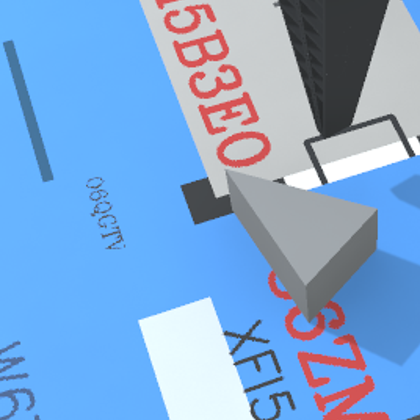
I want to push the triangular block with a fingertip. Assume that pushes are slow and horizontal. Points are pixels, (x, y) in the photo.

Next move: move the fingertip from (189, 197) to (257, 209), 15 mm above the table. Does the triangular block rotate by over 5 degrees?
Yes.
